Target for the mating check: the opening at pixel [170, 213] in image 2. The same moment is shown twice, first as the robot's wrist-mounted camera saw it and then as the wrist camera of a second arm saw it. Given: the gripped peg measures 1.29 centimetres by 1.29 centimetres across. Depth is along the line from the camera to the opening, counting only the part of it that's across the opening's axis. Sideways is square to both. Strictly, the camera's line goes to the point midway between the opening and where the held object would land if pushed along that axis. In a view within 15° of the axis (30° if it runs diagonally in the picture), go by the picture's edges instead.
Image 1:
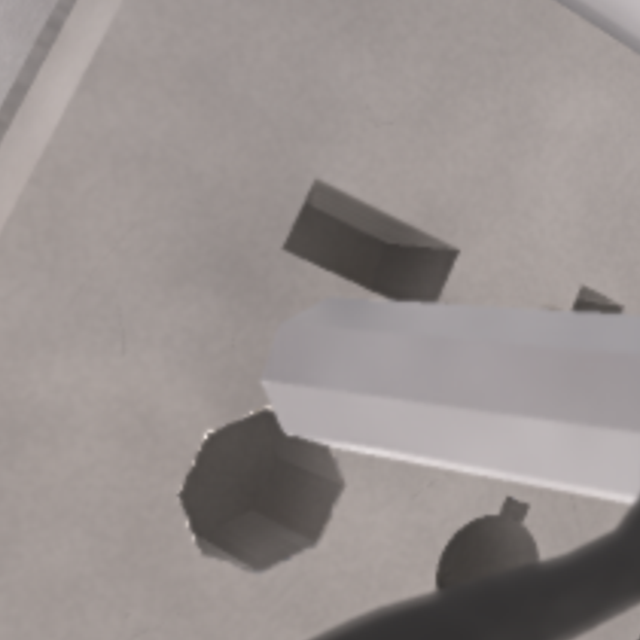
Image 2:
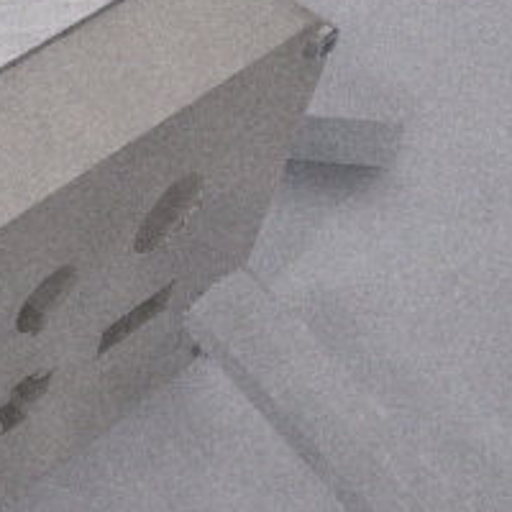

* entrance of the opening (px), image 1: x=264, y=490
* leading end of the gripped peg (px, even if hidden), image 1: x=327, y=371
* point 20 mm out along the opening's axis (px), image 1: x=344, y=528
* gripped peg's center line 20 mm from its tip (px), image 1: x=450, y=386
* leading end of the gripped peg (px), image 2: x=214, y=294
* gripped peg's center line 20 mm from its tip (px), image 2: x=302, y=390
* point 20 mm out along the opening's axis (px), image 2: x=273, y=294
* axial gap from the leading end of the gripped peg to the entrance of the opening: 9.9 mm
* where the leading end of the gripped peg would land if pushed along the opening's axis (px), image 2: x=166, y=256
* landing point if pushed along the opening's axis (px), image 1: x=288, y=361
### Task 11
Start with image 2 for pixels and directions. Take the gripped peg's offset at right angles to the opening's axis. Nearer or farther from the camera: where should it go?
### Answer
nearer
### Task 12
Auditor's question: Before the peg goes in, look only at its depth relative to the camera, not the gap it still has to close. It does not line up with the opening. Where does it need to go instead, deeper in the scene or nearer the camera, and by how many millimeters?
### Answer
Nearer the camera, 11.5 mm
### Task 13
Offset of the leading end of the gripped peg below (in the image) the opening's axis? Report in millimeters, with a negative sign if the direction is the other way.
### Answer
5.4
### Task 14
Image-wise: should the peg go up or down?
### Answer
Up
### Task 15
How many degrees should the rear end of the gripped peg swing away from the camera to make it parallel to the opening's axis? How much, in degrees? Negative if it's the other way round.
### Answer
0
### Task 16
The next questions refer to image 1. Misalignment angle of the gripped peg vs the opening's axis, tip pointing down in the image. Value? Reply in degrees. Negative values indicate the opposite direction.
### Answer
5
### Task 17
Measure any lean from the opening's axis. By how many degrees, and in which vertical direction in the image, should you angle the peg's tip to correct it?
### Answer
5° up
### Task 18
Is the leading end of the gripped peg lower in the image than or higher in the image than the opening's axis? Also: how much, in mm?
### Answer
higher, 12.3 mm
